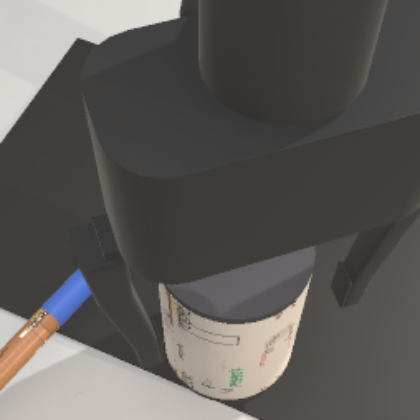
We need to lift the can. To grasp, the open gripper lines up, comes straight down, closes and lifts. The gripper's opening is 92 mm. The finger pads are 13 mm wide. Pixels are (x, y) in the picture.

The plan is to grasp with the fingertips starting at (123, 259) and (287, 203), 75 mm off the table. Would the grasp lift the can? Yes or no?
No
